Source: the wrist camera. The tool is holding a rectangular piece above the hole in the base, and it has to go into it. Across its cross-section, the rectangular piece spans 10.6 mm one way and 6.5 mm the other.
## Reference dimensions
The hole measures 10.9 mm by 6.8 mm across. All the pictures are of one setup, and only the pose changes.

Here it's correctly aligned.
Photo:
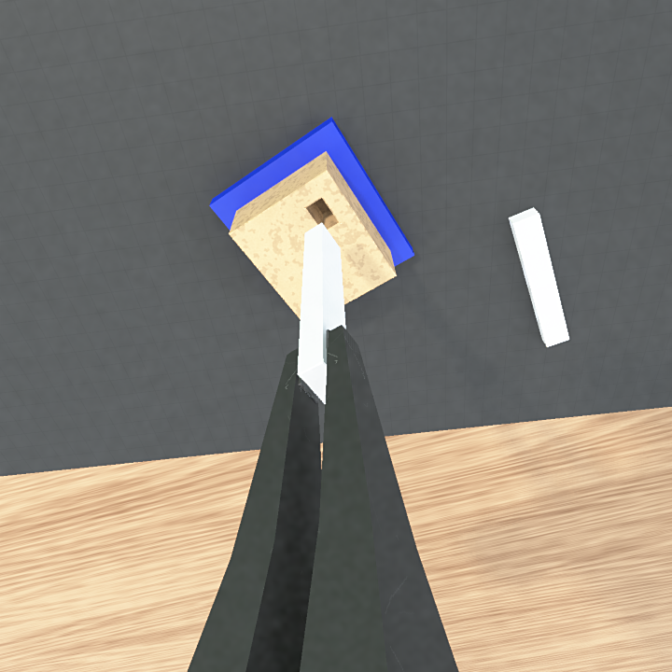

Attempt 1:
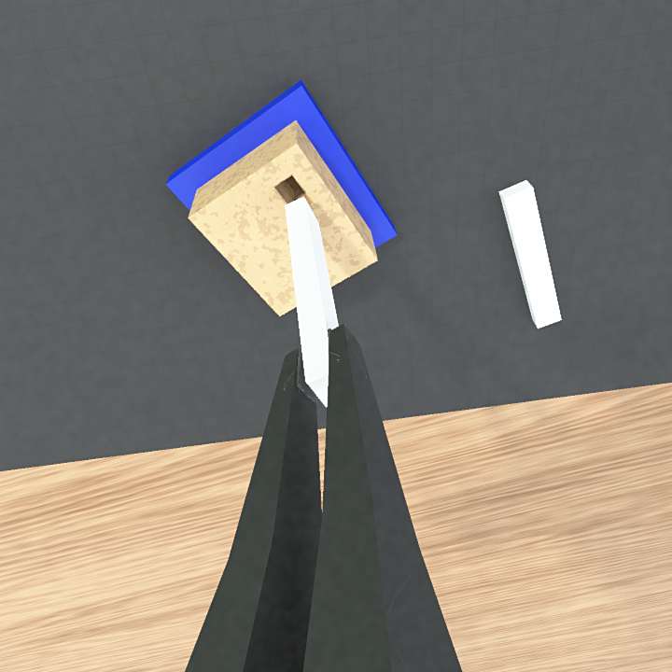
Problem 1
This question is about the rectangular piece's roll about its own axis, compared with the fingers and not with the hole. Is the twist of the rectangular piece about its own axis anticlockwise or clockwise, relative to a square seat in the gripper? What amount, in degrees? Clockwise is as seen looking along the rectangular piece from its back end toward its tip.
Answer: 9° clockwise
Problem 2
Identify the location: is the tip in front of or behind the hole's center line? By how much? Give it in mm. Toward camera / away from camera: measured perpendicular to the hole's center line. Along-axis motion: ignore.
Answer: 3.7 mm behind
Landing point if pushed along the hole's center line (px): (301, 206)

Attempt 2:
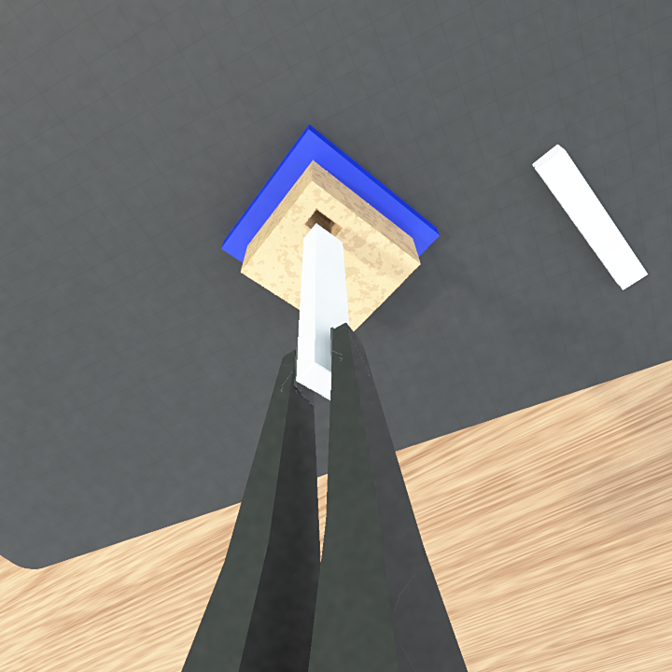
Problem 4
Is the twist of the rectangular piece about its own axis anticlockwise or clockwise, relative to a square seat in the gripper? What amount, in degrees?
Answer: 19° anticlockwise
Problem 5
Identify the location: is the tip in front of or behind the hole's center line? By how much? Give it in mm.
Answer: 0.1 mm in front
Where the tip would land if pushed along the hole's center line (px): (323, 226)
